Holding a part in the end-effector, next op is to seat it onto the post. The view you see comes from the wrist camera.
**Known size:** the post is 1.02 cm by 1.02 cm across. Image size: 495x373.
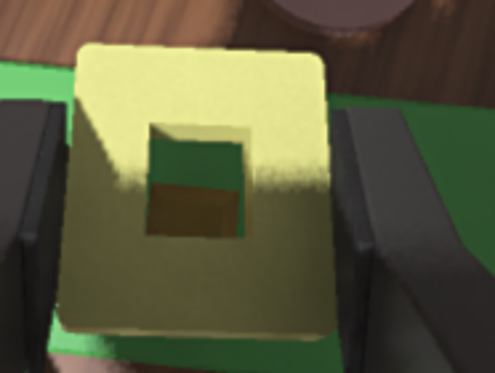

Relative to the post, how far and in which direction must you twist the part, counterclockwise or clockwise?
Twist it 4.1° clockwise.

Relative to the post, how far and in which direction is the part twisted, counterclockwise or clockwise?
It's twisted 4.1° counterclockwise.

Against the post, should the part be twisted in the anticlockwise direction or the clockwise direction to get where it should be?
clockwise

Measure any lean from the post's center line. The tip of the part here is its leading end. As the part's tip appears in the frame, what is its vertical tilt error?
Tip tilted down

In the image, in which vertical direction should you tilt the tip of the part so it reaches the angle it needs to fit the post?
Up

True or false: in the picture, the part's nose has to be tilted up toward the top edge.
True

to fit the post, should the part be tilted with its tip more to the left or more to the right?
right

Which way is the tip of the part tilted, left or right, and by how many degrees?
Left, 4.7 degrees

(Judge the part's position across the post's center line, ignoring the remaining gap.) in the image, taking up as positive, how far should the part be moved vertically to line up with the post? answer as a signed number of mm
-4.2 mm

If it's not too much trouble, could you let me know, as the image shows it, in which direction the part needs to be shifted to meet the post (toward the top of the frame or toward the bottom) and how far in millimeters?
Toward the bottom of the frame, 4.2 mm
